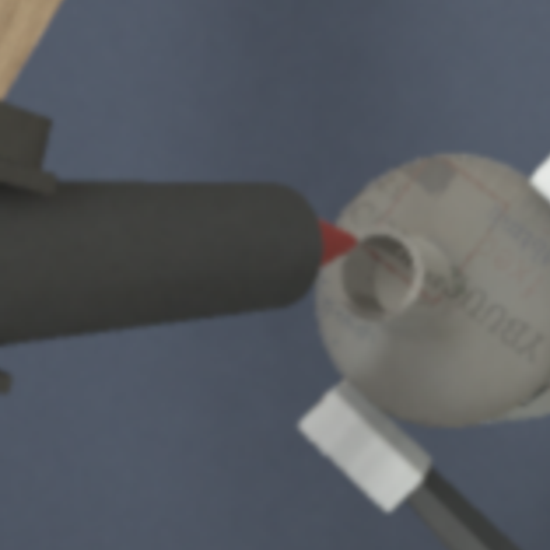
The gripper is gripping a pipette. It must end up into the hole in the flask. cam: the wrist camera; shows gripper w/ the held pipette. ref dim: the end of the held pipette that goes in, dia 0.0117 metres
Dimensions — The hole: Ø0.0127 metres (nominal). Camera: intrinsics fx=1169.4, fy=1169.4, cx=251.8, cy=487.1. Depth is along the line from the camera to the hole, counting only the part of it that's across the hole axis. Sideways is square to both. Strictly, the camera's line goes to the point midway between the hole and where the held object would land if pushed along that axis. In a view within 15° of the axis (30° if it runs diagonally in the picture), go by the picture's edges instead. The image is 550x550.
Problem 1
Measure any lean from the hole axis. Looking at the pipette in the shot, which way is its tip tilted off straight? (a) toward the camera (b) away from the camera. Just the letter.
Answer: a

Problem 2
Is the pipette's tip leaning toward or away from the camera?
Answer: It's leaning toward the camera.

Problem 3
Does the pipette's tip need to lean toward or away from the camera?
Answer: It needs to lean away from the camera.

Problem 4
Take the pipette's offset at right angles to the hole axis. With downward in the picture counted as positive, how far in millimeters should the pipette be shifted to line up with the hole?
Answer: +3.4 mm

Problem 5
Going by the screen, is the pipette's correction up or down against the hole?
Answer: The correction is down on the screen.

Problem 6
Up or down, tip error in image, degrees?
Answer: Up 11°

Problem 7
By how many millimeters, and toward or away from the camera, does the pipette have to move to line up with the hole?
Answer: 1.4 mm away from the camera.
